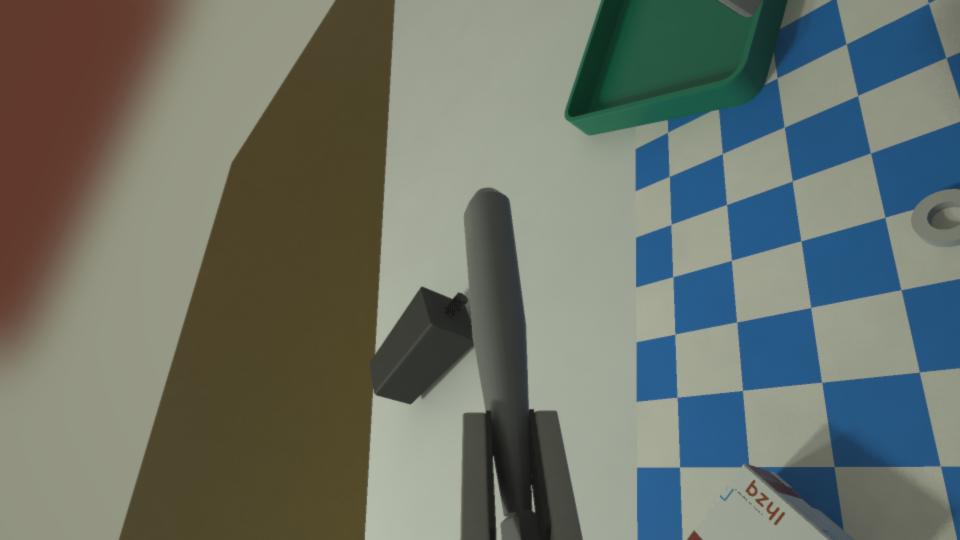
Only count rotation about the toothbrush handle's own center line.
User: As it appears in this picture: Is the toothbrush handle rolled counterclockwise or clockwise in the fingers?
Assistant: Clockwise

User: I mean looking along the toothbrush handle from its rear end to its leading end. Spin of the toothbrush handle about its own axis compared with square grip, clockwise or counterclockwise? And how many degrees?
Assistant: Clockwise, 17°
